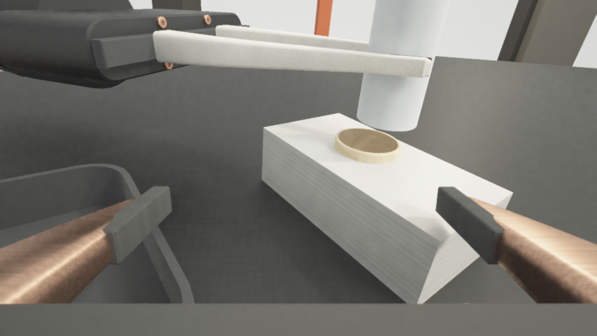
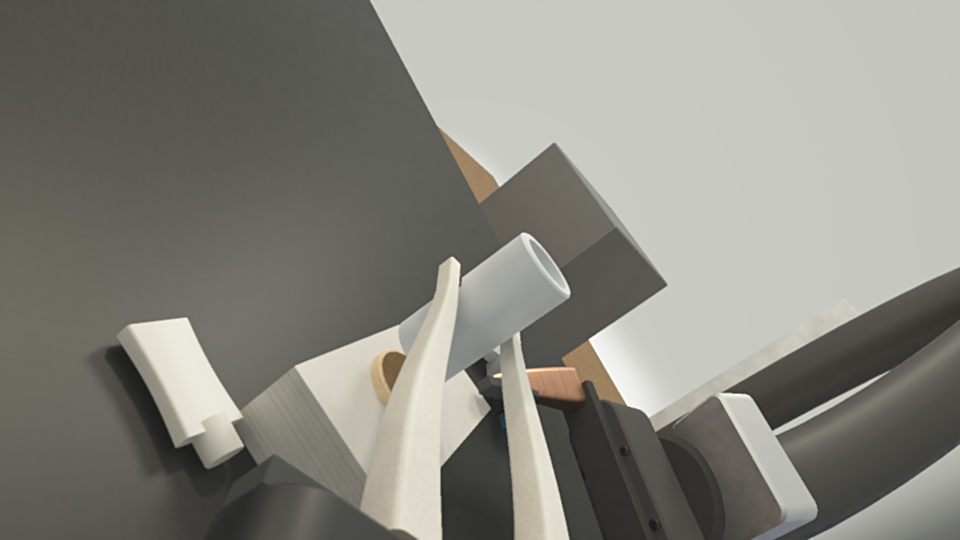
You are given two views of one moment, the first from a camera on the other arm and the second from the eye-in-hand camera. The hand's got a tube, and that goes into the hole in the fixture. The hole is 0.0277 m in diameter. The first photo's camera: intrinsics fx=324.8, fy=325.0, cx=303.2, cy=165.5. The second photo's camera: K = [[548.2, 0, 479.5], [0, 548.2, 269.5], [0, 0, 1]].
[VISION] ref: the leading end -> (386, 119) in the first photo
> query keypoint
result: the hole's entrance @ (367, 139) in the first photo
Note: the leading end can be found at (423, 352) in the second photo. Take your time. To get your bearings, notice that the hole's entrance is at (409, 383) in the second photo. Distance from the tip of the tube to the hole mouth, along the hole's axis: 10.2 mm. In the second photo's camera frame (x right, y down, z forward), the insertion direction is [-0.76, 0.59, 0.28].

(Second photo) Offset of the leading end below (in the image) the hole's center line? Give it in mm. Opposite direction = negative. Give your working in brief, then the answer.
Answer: Leading end at (423, 352), hole at (409, 383)
Gap along the axis ≈ 10.2 mm
Pushed straight in, it lands at (403, 367)
Its miss has a component of 16.6 px toward the top of the picture
Scale that way ≈ 2.73 px/mm
Offset = 16.6 / 2.73 = 6.1 mm
Answer: -6.1
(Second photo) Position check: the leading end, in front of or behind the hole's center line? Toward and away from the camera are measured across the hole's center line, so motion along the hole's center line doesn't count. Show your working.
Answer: The second photo: leading end at (423, 352), hole at (409, 383)
The first photo: leading end at (386, 119), hole at (367, 139)
Let g be the gap along the axis, d the offset away from the second photo's camera, and s the offset downward in the second photo
s ≈ -6.1 mm
In the second photo it looks 10.5 mm out along the axis: 0.88 g + 0.48 d + 0.01 s = 10.5
In the first photo it looks 6.3 mm across the axis (right is positive): 0.82 d - 0.58 s = 6.3
Solving: g = 10.2 mm, d = 3.4 mm
Answer: behind
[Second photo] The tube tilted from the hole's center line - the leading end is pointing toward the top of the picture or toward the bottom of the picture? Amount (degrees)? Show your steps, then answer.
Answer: Leading end at (423, 352)
50 mm back along its center line: (533, 274)
If it were straight, that would be at (530, 271)
The difference has a component of 3.5 px toward the bottom of the picture
At about 2.94 px/mm, that's 3.5 / 2.94 = 1.2 mm
Its back end leans asin(1.2 / 50) = 1° that way, so its leading end points toward the top of the picture
Answer: 1° up
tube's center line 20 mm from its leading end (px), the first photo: (395, 75)
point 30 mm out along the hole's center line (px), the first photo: (380, 74)
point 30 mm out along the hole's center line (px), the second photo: (471, 337)
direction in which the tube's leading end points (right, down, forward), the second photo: [-0.77, 0.57, 0.27]
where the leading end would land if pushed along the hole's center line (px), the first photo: (381, 139)
